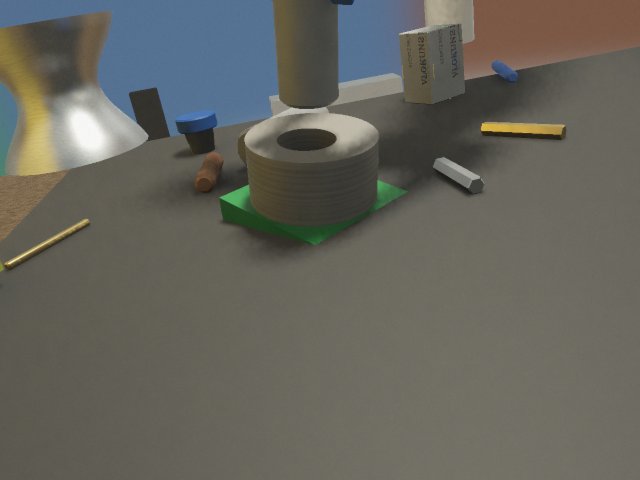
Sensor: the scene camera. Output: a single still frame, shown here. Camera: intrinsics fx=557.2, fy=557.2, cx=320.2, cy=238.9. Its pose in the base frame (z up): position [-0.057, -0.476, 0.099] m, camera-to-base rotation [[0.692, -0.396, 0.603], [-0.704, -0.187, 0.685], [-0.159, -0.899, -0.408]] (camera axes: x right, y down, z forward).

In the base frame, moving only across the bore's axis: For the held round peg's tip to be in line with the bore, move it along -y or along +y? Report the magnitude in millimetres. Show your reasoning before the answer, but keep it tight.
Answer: Move right ≈ -1.8 mm, along [0.72, -0.69, -0.13]
Move farther from the camera ≈ -5.2 mm, along [0.70, 0.70, 0.13]
y: -1.8 × -0.69 + -5.2 × 0.7 = -2.4 mm
Answer: 2.4 mm -y
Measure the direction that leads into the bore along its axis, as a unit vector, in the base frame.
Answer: [0.00, 0.19, -0.98]
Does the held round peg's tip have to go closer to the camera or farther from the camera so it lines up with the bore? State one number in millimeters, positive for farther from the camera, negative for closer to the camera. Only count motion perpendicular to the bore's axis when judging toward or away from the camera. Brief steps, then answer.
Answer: Tip at (309, 100), bore at (306, 139)
Gap along the axis ≈ 16.3 mm
Pushed straight in, it lands at (310, 134)
Its miss has a component of 4.1 px farther from the camera
Scale that way ≈ 0.8 px/mm
Offset = 4.1 / 0.8 = 5.1 mm
Answer: -5.1
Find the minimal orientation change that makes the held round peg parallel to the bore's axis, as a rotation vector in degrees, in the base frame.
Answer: [0, 0, 0]
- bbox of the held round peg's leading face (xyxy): [283, 93, 334, 109]
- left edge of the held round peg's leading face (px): (283, 101)
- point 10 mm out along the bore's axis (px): (305, 118)
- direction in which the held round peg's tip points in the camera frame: [0.03, 0.85, 0.53]
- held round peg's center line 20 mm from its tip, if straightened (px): (307, 55)
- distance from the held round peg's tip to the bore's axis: 5.5 mm
